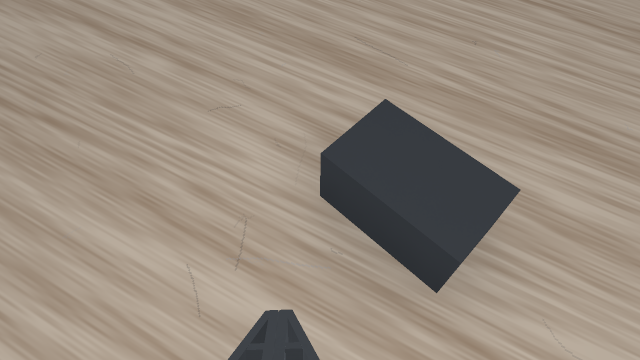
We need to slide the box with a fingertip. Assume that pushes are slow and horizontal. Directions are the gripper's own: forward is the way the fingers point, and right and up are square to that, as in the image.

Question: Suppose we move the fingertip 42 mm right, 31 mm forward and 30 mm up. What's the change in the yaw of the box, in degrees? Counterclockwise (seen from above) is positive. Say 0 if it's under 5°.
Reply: 0

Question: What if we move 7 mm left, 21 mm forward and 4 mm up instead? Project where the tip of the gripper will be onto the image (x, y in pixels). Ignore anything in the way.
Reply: (263, 279)
